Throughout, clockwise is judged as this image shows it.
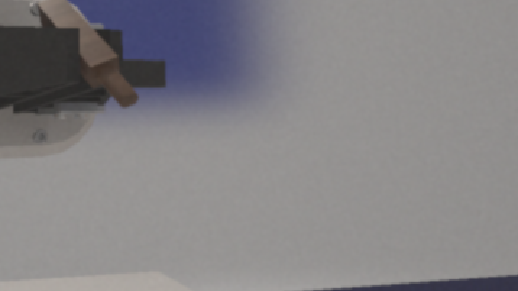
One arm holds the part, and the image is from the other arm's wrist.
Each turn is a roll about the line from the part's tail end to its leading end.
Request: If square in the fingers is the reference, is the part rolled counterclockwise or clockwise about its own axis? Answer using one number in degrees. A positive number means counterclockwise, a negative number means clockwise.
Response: 25
